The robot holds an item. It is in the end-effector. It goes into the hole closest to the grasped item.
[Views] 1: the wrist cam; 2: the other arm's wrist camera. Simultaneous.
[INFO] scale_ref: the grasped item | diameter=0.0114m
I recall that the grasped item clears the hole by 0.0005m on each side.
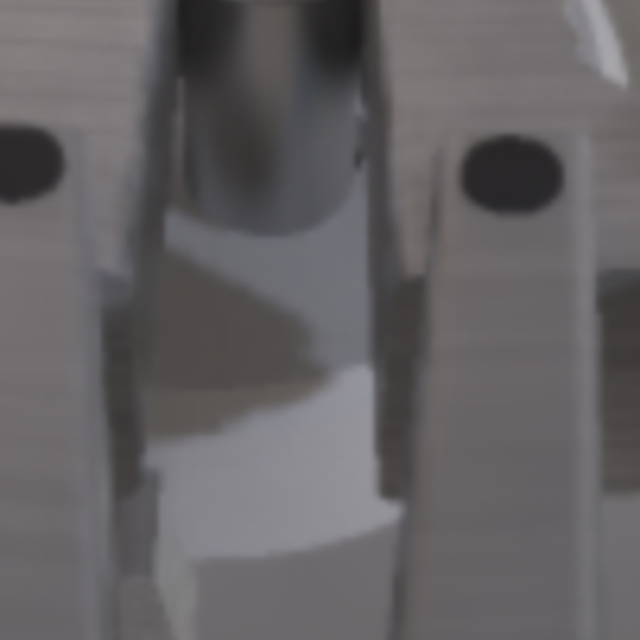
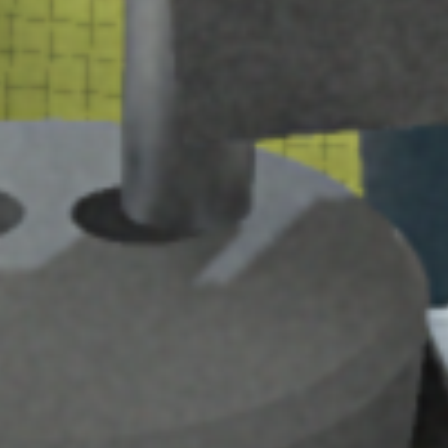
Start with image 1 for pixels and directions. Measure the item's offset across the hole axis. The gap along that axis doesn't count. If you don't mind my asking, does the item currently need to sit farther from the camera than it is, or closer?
farther
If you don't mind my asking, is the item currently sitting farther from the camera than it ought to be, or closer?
closer
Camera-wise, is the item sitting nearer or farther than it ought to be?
nearer
